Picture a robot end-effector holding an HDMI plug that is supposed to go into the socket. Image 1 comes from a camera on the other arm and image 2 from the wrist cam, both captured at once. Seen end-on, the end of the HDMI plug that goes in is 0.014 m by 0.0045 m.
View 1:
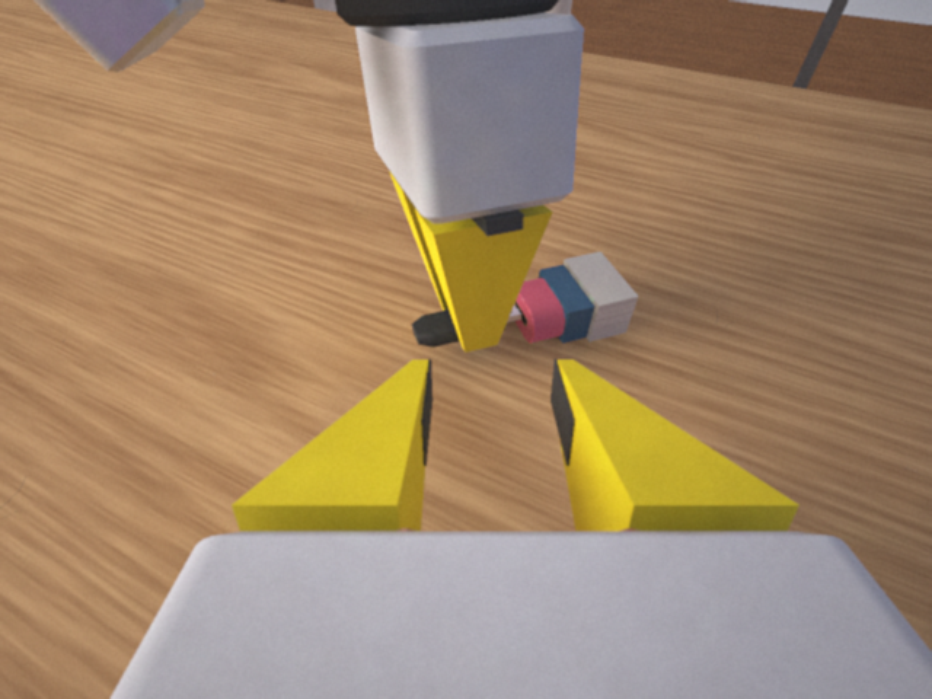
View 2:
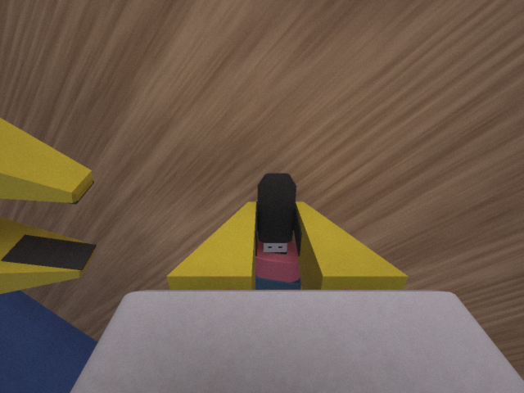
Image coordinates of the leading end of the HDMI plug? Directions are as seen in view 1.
[515, 310]

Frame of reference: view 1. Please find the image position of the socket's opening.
[520, 314]

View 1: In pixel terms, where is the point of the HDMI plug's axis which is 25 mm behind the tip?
[466, 322]

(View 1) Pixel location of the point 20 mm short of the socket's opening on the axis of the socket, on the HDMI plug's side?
[482, 323]

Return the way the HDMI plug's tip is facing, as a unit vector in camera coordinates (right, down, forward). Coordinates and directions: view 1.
[0.95, -0.23, 0.22]

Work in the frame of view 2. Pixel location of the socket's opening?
[275, 250]

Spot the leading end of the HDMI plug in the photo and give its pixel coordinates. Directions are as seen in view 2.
[274, 250]

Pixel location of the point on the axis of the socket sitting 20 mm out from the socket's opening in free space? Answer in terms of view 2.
[276, 224]

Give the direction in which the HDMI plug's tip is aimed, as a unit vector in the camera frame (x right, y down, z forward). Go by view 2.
[0.00, 0.87, 0.50]

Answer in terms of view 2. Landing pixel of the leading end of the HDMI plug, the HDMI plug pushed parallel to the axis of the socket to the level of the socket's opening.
[274, 253]

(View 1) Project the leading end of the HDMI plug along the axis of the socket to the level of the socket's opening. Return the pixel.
[521, 309]

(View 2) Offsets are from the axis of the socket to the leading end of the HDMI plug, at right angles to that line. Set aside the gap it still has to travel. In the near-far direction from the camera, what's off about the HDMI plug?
It's too near the camera.

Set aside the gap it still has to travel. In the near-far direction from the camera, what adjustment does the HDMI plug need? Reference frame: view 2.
Move it farther from the camera.

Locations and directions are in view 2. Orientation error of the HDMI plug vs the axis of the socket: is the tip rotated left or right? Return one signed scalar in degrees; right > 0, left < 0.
0.0
